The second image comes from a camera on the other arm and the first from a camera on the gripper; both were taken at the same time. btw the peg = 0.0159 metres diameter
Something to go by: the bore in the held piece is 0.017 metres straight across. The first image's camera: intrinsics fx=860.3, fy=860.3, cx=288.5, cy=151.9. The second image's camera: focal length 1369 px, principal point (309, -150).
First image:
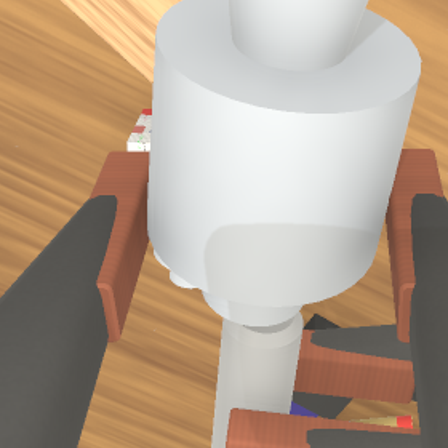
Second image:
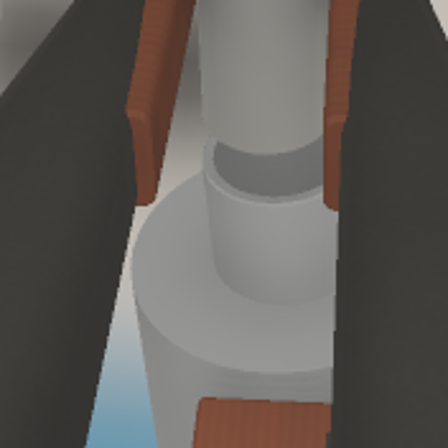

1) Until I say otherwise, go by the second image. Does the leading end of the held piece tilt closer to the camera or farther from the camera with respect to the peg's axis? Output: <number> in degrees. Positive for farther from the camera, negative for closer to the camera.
1.7
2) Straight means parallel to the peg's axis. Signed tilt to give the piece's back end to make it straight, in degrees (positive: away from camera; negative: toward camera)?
+1.7°
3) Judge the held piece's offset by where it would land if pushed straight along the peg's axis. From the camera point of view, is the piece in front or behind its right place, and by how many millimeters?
Behind, 2.5 mm
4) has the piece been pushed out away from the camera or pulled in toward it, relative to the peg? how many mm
pushed out away from the camera, 2.5 mm
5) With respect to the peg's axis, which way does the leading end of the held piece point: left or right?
left
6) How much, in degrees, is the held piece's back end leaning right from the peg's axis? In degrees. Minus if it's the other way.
3.1
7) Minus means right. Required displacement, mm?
1.4 mm
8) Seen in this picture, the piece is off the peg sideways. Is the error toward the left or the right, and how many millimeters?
Toward the right, 1.4 mm
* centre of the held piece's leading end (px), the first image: (253, 289)
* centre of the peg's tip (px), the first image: (264, 312)
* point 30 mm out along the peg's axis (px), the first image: (280, 184)
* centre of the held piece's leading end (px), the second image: (280, 151)
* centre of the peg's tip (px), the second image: (268, 123)
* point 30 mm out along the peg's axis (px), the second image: (272, 301)
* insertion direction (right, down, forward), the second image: [0.00, -0.88, -0.47]
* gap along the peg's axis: 6.5 mm
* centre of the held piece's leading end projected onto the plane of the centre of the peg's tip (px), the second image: (279, 110)
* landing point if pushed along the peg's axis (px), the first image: (250, 314)
